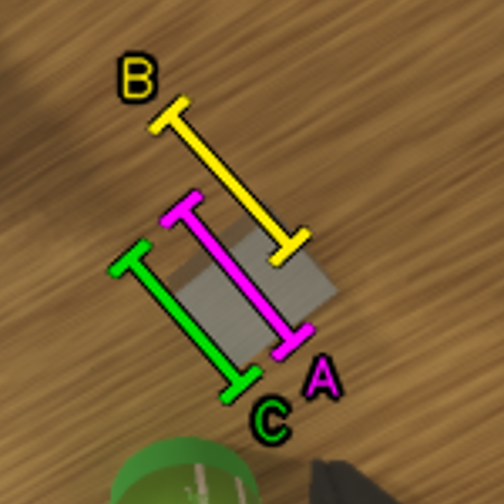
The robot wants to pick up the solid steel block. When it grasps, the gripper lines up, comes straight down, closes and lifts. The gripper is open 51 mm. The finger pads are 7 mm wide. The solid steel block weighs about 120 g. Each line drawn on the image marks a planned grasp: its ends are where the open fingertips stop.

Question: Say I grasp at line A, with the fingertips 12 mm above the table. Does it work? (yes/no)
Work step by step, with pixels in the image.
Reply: Open fingertips: (181, 209) and (293, 342)
Way in: clear.
The fingers overlap it by 4 mm from their tips.
Width at the pads: 28 mm
Once gripped, the pads press on it head-on.
Weight: about 120 g
Center of mass: (250, 284), 1 mm horizontally from the middle of where it's gripped
The pads can hold that.
Answer: yes
